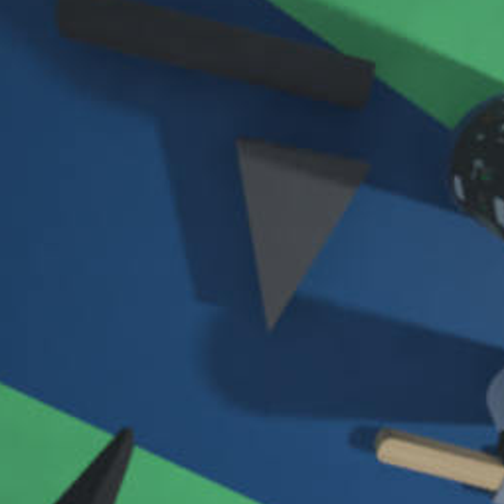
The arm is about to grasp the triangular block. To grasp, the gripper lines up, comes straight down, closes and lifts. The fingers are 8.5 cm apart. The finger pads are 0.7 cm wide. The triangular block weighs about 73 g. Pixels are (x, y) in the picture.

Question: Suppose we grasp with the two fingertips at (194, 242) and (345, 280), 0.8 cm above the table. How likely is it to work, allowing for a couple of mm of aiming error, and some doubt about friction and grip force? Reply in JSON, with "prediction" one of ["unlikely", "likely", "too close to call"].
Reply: {"prediction": "likely"}
